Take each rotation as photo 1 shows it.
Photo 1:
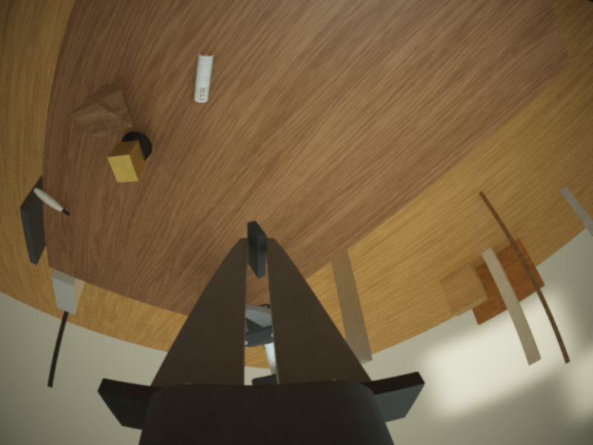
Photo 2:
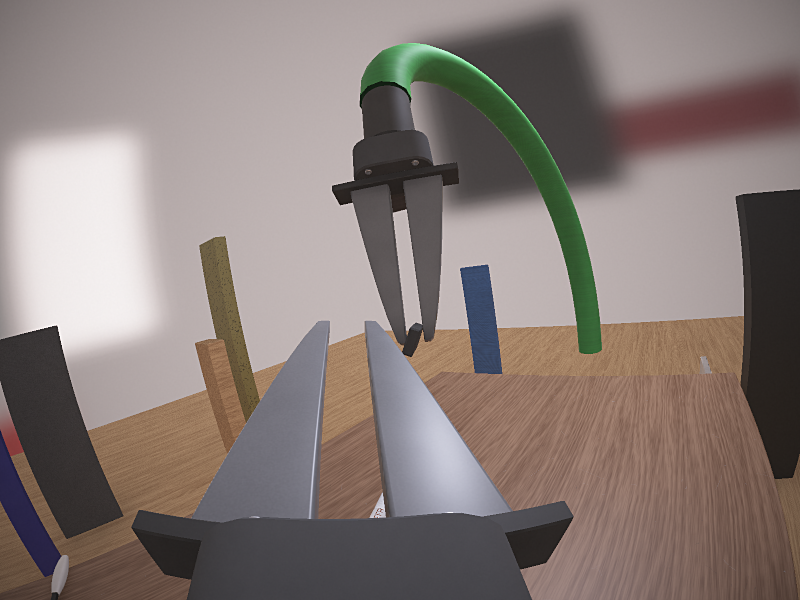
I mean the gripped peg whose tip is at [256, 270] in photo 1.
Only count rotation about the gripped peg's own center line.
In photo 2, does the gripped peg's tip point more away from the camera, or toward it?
toward
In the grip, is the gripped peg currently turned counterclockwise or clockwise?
counterclockwise
